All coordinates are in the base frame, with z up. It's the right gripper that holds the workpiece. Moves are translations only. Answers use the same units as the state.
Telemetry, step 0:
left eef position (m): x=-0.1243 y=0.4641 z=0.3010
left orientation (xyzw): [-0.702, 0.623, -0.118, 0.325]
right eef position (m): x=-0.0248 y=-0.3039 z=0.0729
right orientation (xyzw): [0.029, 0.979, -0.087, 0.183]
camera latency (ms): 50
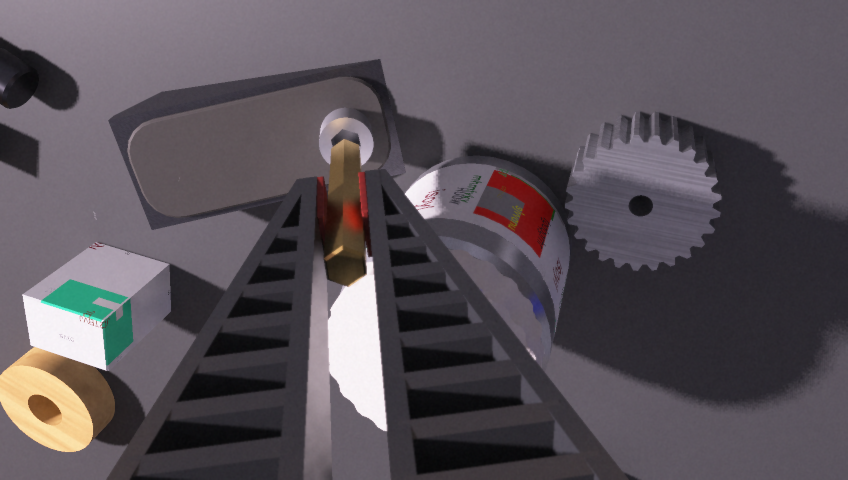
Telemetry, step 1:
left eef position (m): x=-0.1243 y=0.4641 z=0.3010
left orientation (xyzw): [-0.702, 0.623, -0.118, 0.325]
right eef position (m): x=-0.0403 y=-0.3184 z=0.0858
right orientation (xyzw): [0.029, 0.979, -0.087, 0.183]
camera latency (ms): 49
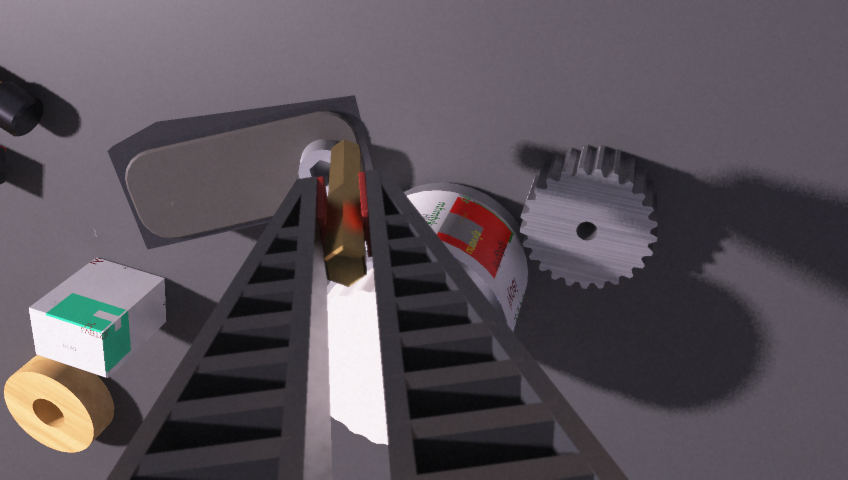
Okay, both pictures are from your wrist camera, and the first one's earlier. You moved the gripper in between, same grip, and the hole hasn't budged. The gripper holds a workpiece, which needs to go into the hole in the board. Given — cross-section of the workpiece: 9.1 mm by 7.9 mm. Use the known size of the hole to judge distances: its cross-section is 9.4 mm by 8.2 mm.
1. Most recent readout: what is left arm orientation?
[-0.702, 0.623, -0.118, 0.325]
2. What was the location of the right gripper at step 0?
x=-0.0248 y=-0.3039 z=0.0729
